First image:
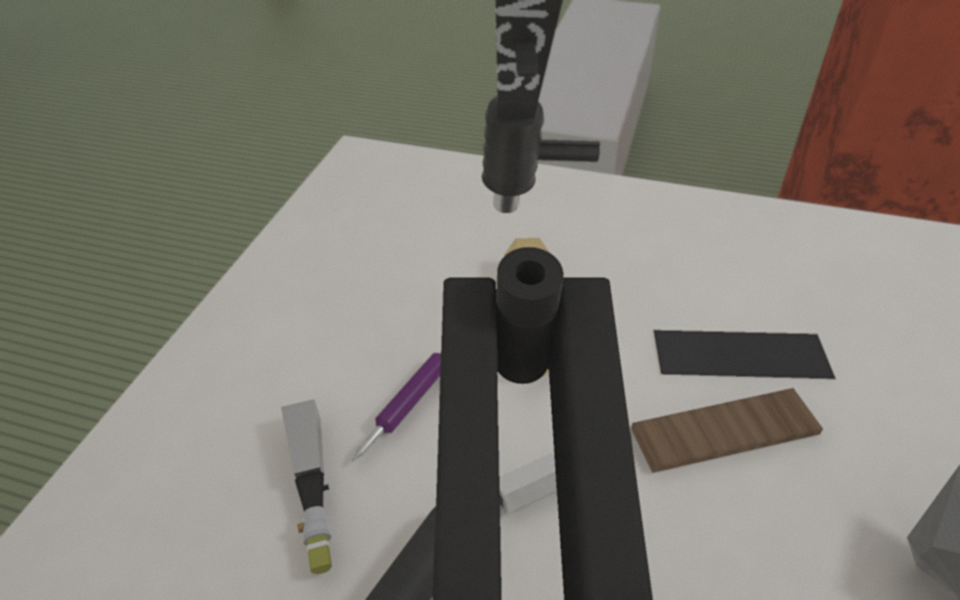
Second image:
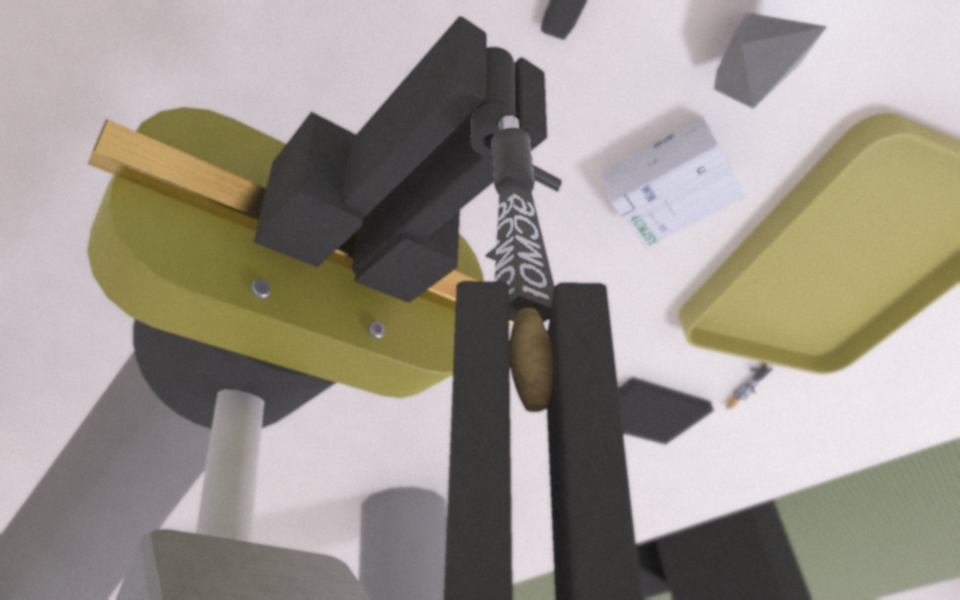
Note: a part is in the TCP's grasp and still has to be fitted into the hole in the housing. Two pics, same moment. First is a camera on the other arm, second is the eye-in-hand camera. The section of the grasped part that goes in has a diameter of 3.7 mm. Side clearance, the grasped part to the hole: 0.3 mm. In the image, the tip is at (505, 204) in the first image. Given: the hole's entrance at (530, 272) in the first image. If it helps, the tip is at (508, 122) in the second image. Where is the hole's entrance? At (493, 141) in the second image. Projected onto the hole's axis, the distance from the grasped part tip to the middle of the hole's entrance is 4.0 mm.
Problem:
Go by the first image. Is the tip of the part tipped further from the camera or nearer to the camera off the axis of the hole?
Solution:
Nearer

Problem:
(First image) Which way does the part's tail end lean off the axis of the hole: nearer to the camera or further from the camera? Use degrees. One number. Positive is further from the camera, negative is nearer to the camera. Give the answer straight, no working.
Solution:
+2.7

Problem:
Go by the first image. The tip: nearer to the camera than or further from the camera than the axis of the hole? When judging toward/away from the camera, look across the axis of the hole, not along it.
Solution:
Further

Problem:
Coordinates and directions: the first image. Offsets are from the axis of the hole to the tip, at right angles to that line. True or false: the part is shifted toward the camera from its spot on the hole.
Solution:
False

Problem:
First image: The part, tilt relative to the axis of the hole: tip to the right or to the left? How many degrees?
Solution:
Left, 2.1°

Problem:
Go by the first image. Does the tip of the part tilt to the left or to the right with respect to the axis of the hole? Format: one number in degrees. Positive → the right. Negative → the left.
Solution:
-2.1

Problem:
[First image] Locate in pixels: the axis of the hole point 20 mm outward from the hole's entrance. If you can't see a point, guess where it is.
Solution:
(541, 163)

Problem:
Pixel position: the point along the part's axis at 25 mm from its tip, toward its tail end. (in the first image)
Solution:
(522, 39)

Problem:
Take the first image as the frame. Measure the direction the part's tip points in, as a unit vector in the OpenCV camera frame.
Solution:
[-0.04, 0.61, 0.79]

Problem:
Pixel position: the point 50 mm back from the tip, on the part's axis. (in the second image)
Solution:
(531, 362)

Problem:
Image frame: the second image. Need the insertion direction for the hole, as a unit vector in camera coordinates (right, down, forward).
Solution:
[0.01, -0.85, 0.53]

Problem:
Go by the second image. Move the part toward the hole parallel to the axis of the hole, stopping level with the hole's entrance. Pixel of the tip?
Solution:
(508, 107)

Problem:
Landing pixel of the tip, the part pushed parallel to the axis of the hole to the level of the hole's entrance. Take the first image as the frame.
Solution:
(504, 223)
